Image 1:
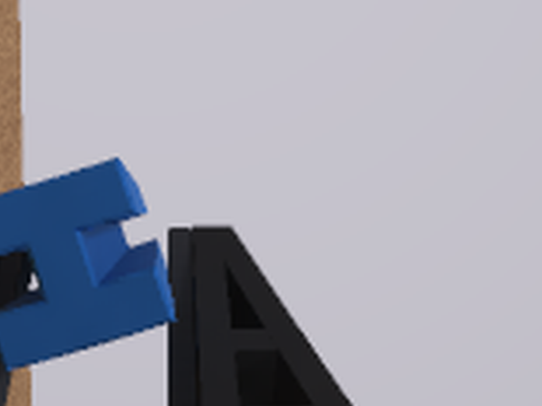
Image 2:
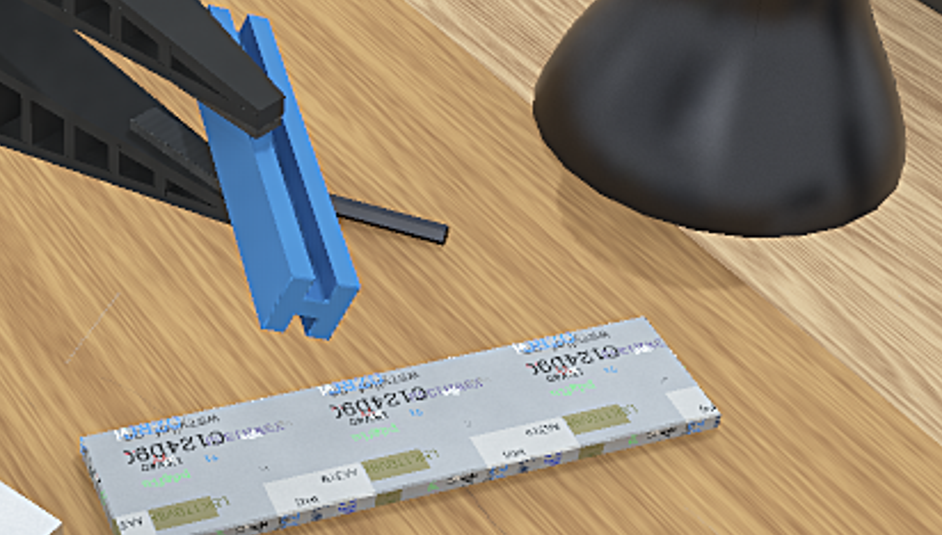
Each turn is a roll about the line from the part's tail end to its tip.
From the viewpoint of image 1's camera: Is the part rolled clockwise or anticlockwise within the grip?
Anticlockwise

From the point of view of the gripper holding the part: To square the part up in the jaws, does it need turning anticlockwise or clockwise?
Clockwise

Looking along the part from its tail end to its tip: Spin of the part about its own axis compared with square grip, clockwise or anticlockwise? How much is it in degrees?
20° anticlockwise

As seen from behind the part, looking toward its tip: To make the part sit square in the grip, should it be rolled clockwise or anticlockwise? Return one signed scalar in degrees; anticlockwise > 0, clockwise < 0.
-20
